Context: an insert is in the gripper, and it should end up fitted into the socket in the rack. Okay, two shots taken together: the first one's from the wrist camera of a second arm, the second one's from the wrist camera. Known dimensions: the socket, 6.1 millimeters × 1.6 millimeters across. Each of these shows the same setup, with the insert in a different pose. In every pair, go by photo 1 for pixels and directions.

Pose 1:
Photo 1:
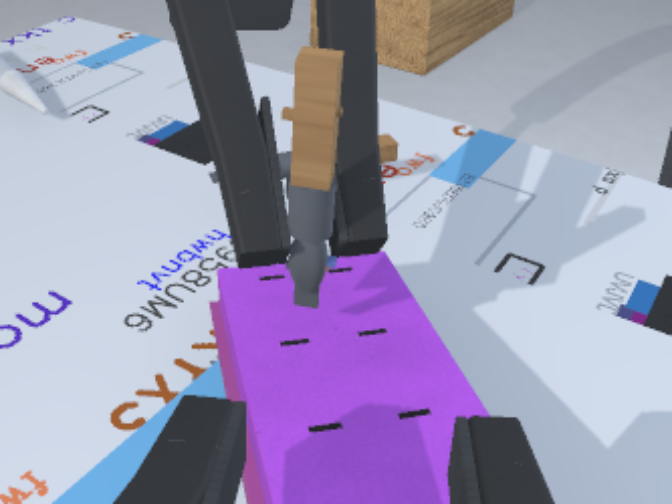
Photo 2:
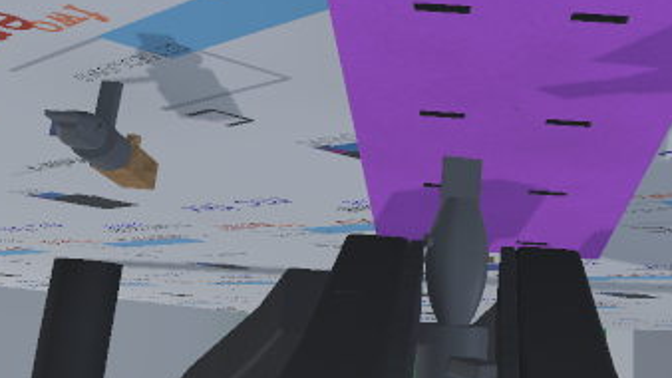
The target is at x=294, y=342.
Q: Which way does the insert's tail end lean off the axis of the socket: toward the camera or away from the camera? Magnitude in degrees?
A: 14° toward
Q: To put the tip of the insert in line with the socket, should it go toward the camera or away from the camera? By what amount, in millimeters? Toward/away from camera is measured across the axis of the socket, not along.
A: 3.5 mm toward
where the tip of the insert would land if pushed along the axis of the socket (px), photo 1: x=306, y=333
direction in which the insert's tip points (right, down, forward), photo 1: [-0.07, 0.80, 0.60]

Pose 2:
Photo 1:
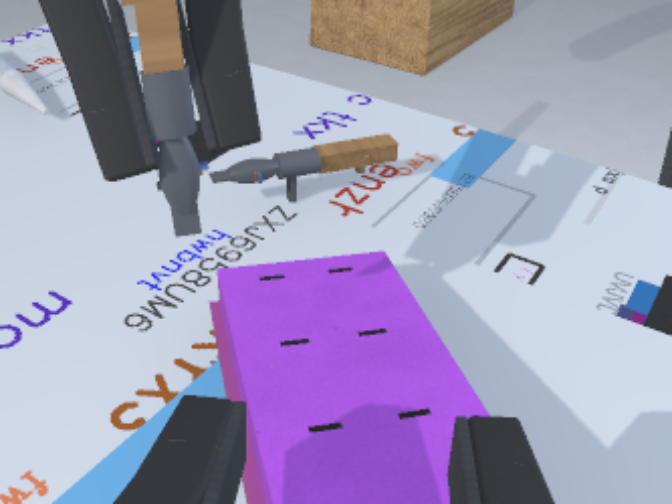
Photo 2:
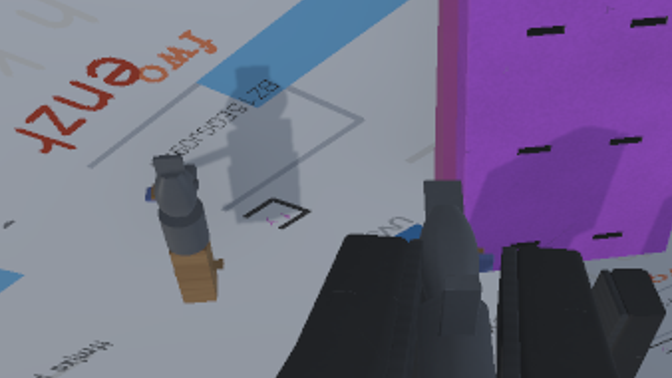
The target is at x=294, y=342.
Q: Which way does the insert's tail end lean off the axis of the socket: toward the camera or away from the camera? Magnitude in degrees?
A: 3° away
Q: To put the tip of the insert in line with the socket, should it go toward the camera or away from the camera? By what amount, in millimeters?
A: 2.2 mm away
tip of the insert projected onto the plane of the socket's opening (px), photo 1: x=199, y=353
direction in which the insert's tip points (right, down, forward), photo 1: [0.08, 0.93, 0.36]
